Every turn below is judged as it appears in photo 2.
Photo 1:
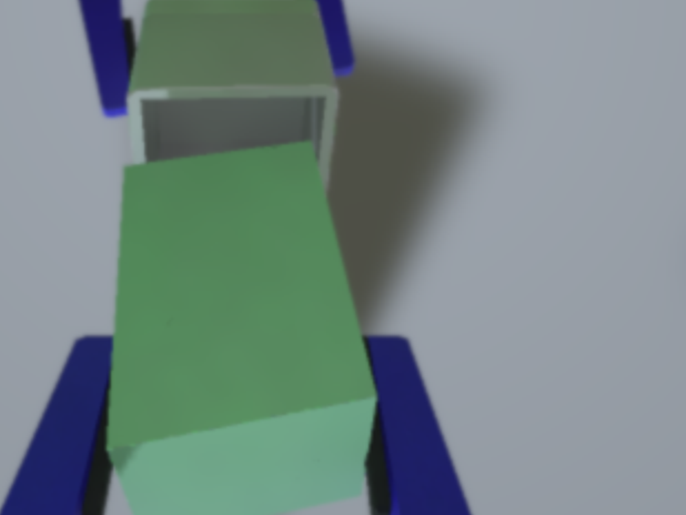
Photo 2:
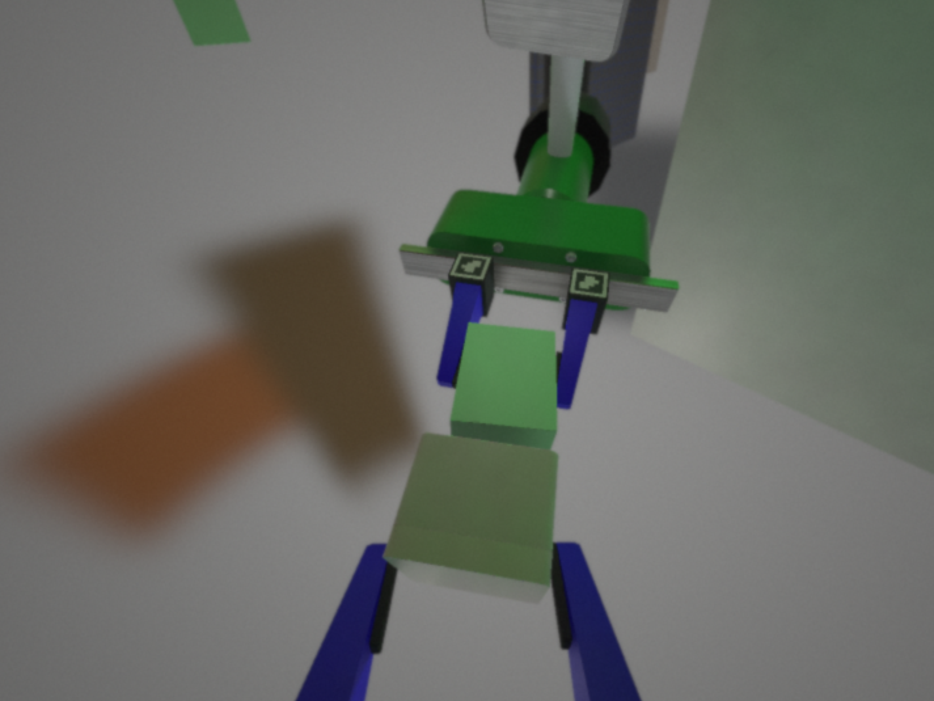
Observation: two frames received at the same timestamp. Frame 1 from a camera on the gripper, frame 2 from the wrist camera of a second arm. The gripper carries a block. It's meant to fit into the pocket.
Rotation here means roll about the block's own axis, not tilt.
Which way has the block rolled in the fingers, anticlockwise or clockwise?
Clockwise
